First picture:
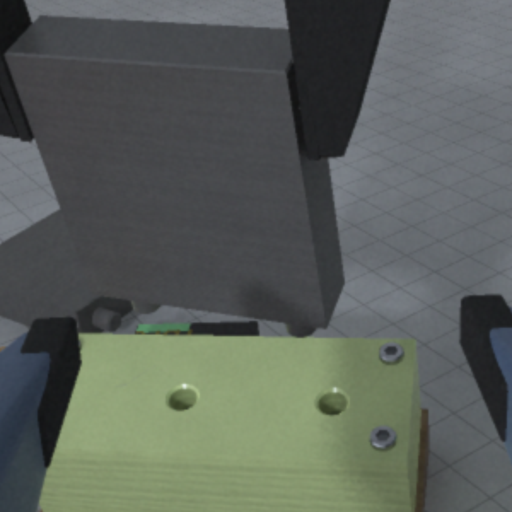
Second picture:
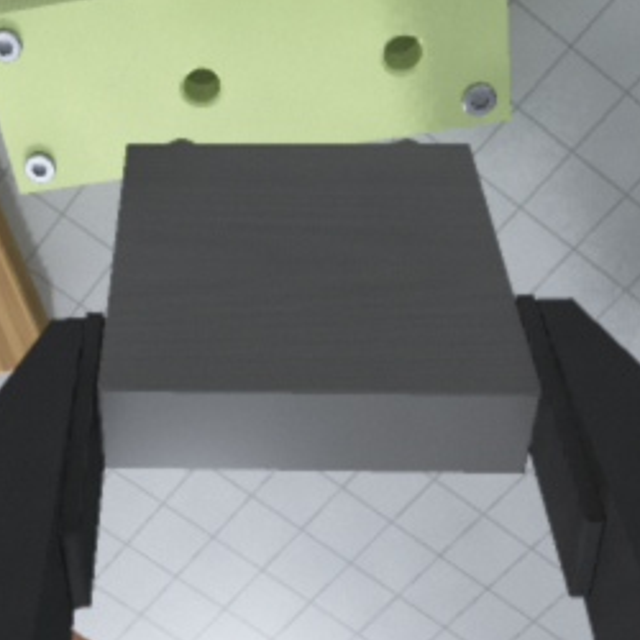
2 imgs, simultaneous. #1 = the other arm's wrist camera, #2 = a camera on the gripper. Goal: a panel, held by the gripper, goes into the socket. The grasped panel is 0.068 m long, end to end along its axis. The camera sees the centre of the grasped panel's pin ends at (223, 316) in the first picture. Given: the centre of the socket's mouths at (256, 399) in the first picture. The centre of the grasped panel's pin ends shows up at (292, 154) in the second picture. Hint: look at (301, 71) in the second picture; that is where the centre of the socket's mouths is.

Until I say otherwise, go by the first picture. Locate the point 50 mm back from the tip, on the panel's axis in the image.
(175, 128)

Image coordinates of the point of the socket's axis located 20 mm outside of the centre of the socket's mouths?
(242, 341)

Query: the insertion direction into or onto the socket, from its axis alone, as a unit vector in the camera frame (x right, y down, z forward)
[0.13, 0.73, 0.67]

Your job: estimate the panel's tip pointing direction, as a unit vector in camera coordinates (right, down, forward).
[0.13, 0.73, 0.67]

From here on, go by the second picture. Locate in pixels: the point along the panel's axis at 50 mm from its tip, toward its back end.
(307, 341)

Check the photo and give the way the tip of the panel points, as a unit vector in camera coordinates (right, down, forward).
[0.05, -0.64, 0.77]

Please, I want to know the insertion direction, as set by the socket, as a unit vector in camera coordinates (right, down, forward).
[0.05, -0.64, 0.77]

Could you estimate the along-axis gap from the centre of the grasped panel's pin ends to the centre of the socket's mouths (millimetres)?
28.5 mm

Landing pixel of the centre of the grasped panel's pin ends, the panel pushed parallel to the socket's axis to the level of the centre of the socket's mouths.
(286, 75)

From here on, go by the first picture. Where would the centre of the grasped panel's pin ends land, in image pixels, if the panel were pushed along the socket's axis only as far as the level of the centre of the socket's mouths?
(244, 400)

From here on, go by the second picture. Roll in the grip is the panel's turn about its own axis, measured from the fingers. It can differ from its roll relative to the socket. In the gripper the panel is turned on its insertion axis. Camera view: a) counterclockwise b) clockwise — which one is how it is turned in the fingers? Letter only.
b

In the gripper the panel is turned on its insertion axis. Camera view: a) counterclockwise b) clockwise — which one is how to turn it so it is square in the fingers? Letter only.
a

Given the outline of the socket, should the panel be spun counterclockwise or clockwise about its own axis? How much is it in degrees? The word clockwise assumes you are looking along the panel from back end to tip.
counterclockwise, 10°

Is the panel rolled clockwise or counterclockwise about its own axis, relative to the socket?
clockwise

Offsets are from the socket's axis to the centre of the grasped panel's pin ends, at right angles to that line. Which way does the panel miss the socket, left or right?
left

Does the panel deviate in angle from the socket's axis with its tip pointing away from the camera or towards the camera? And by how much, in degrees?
0°
